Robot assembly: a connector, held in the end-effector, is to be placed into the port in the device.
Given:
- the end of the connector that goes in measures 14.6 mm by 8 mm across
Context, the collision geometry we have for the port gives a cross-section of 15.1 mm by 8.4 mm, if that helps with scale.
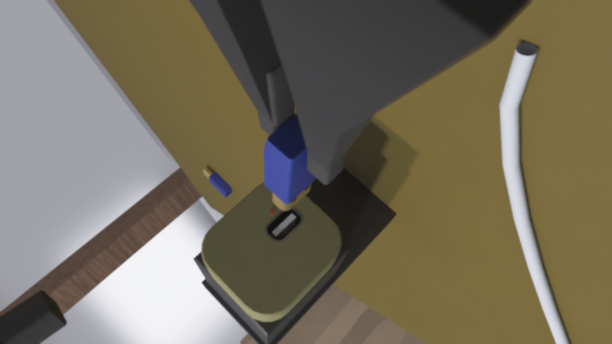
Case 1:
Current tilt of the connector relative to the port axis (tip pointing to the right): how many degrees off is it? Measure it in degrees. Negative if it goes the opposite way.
0.3
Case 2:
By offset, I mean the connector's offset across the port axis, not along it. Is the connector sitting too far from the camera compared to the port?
Yes
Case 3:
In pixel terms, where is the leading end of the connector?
[291, 193]
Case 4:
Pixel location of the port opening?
[284, 223]
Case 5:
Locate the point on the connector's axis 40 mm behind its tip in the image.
[297, 134]
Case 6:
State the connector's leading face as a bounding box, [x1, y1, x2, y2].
[272, 176, 310, 211]
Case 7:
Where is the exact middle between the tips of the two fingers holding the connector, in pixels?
[300, 147]
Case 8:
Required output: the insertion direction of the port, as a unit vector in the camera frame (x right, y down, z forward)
[-0.07, 0.42, 0.91]
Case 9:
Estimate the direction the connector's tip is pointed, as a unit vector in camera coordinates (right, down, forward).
[-0.07, 0.45, 0.89]
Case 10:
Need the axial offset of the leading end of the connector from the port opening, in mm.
29.4 mm
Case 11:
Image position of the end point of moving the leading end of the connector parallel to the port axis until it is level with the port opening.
[288, 220]
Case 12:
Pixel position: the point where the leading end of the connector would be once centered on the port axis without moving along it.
[286, 197]
